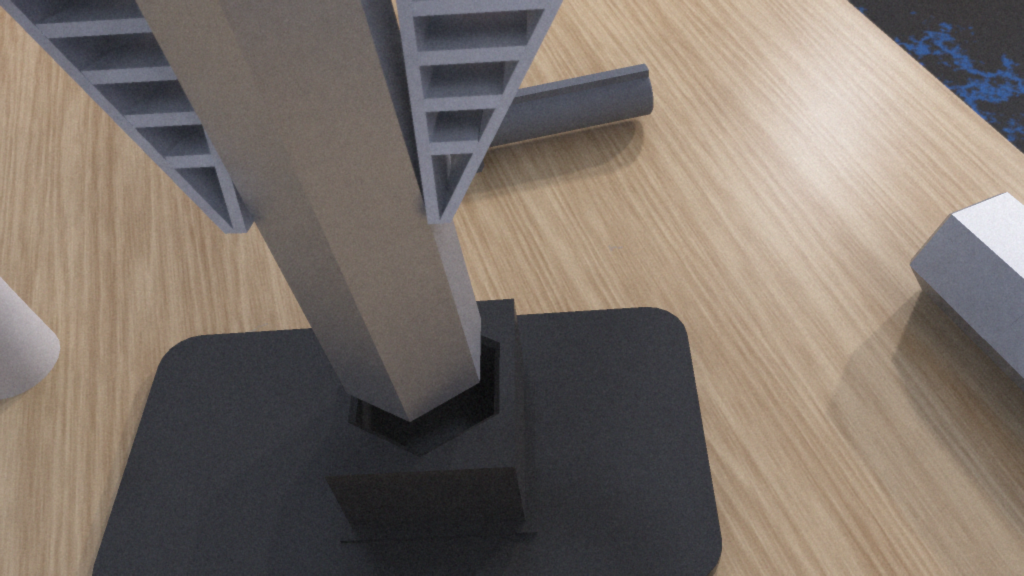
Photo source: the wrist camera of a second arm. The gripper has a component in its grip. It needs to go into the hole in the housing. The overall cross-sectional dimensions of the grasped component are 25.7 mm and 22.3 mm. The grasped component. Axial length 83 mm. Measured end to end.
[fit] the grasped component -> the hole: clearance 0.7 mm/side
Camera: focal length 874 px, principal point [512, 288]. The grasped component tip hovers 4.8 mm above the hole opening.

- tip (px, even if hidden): [416, 358]
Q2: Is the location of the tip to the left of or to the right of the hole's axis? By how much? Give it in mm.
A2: 0 mm
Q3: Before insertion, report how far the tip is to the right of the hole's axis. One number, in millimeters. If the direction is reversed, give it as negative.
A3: 0
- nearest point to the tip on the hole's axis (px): [420, 365]
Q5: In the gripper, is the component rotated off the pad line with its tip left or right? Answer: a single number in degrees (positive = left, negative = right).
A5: -4
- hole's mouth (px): [425, 381]
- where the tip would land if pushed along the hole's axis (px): [421, 375]
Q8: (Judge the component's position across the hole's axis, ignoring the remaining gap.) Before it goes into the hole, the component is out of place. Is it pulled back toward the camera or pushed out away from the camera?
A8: Pushed out
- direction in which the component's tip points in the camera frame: [0.14, 0.62, 0.77]
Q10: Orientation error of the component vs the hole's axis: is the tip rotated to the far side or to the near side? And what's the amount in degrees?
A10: far side, 1°
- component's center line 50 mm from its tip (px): [327, 135]
